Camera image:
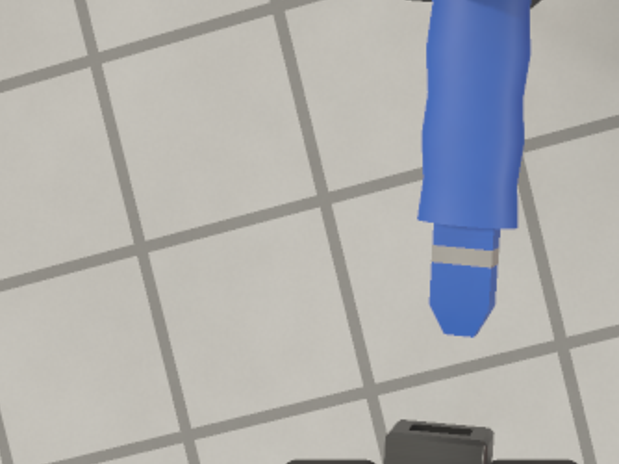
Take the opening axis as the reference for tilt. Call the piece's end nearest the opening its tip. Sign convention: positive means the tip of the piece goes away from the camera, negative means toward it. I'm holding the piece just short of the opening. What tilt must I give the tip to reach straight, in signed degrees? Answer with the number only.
-3

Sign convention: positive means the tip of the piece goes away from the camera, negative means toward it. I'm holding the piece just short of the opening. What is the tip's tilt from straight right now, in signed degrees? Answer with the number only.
3

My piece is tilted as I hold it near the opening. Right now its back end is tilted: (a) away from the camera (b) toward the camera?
b

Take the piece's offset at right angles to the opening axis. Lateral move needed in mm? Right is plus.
-1 mm

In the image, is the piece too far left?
No
